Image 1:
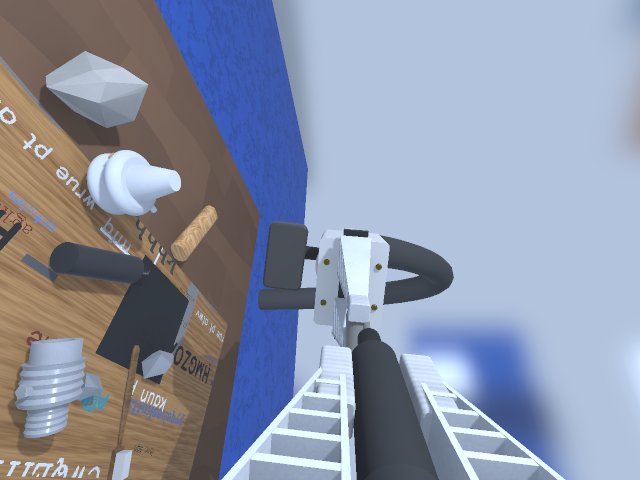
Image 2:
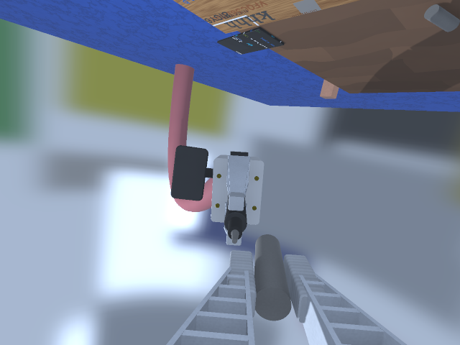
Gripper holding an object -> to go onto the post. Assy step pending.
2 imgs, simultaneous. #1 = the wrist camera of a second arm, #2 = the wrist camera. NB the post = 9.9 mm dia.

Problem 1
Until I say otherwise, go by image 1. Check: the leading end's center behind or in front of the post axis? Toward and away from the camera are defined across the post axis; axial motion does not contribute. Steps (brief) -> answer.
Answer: Image 1: leading end at [359, 360], post at [366, 326]
Image 2: leading end at [267, 245], post at [234, 241]
Let g be the gap along the axis, d the offset away from image 1's camera, and s the offset to the right in image 1
s ≈ -5.2 mm
In image 1 it looks -13.9 mm out along the axis: 0.42 g - 0.9 d - 0.04 s = -13.9
In image 2 it looks 1.1 mm out along the axis: 0.44 g + 0.22 d + 0.87 s = 1.1
Solving: g = 4.0 mm, d = 17.5 mm
Final answer: Behind
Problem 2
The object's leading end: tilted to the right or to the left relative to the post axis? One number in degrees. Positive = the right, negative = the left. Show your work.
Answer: Leading end at [359, 360]
30 mm back along its center line: [357, 326]
If it were straight, that would be at [356, 330]
The difference has a component of 2.3 px to the right
At about 1.81 px/mm, that's 2.3 / 1.81 = 1.3 mm
Its back end leans asin(1.3 / 30) = 2° that way, so its leading end points to the left
Final answer: -2
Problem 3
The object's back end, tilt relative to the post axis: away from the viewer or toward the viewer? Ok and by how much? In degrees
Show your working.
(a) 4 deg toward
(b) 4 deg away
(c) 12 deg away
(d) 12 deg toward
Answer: Leading end at [359, 360]
30 mm back along its center line: [357, 326]
If it were straight, that would be at [356, 330]
The difference has a component of 4.0 px toward the viewer
At about 1.71 px/mm, that's 4.0 / 1.71 = 2.3 mm
Its back end leans asin(2.3 / 30) = 4° that way, so its leading end points away from the viewer
Final answer: a
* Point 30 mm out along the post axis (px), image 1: [361, 302]
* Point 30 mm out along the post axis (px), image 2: [232, 273]
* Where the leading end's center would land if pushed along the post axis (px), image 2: [266, 242]
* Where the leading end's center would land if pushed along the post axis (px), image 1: [360, 365]
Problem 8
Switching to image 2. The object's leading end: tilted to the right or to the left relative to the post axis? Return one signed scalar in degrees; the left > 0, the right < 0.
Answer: -5
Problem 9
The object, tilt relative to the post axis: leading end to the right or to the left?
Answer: Right
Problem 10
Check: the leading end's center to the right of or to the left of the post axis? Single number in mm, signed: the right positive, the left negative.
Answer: +18.0
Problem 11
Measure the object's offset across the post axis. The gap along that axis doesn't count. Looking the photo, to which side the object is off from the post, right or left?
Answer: Right
